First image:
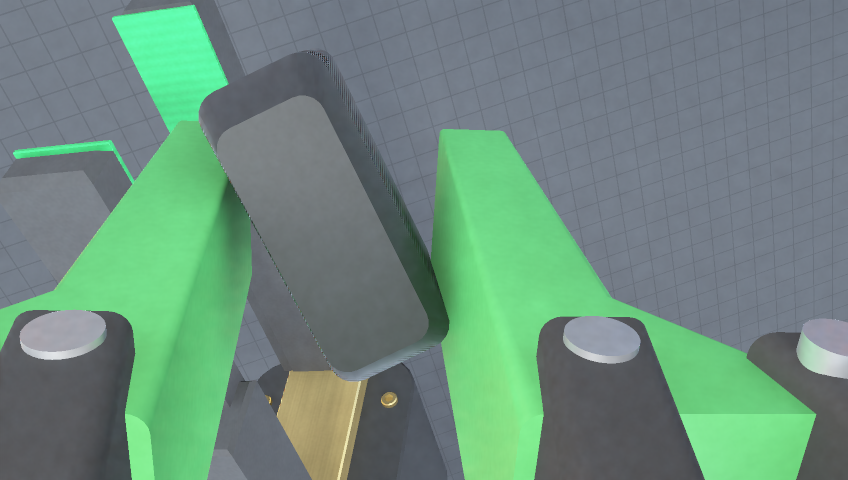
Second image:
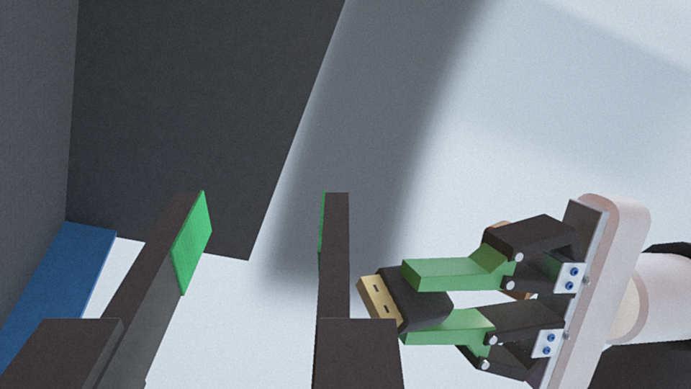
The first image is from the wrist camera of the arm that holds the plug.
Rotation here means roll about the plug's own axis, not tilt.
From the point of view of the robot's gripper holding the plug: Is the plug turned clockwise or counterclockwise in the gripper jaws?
counterclockwise
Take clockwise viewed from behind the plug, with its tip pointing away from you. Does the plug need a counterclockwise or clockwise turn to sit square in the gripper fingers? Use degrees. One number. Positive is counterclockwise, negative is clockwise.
-28
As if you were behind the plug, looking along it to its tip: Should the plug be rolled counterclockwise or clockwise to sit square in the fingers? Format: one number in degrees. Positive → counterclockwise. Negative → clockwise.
-28
